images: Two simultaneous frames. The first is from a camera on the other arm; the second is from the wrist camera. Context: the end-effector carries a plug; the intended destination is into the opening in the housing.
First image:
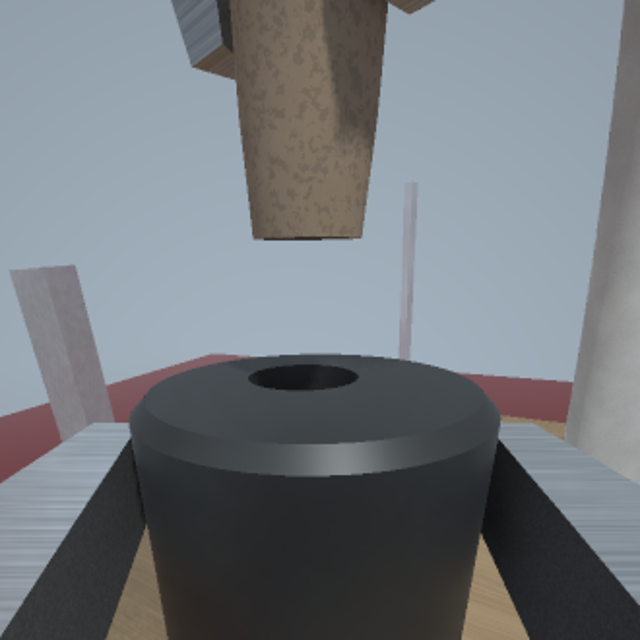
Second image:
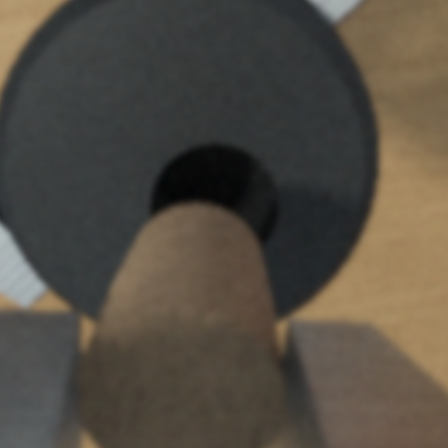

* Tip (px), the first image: x=307, y=238
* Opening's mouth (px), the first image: x=303, y=376
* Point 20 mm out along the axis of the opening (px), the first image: x=301, y=221
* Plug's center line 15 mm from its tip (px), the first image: x=308, y=90
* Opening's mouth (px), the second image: x=214, y=208
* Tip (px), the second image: x=196, y=267
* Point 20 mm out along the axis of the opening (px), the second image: x=210, y=281
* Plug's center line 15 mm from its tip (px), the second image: x=187, y=340
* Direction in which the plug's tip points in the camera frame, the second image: [0.10, -0.55, 0.83]
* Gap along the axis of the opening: 0.0180 m
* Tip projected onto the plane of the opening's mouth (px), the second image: x=202, y=203
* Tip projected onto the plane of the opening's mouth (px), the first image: x=308, y=378

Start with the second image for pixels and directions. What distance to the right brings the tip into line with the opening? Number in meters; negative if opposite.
0.0015

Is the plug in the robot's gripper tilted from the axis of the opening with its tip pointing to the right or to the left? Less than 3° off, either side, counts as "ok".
ok

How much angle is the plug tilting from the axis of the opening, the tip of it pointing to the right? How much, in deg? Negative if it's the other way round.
1

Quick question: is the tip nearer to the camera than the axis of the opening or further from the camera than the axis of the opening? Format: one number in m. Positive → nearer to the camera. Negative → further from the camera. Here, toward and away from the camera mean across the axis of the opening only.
0.0005
